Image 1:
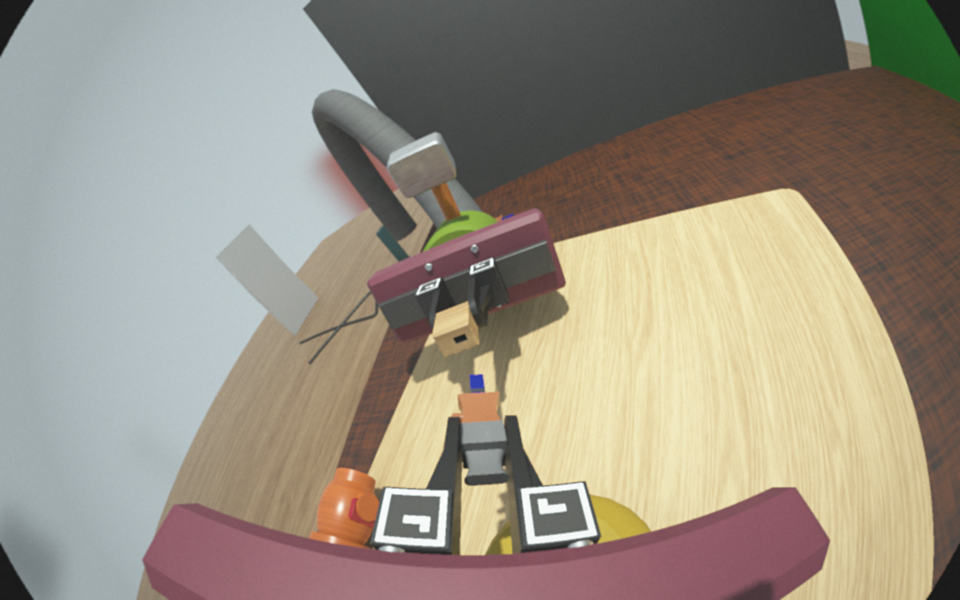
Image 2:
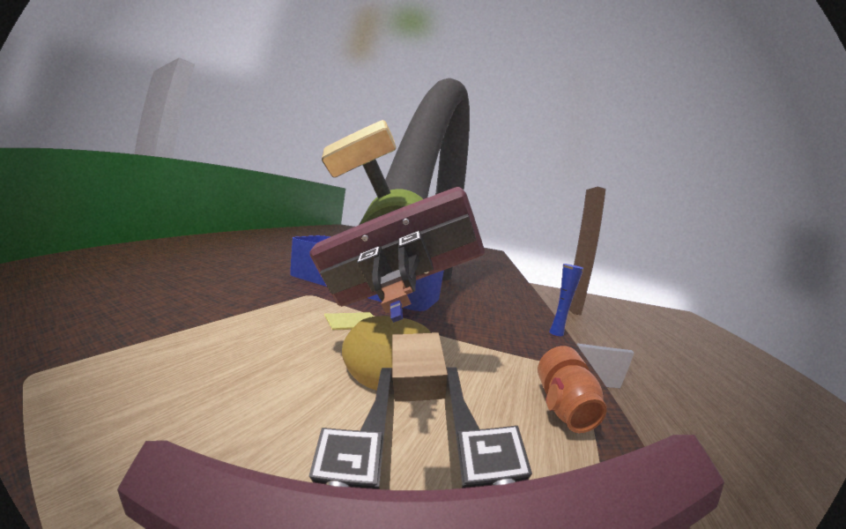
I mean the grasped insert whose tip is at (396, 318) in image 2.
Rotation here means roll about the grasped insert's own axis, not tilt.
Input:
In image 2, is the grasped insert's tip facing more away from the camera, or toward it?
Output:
Toward
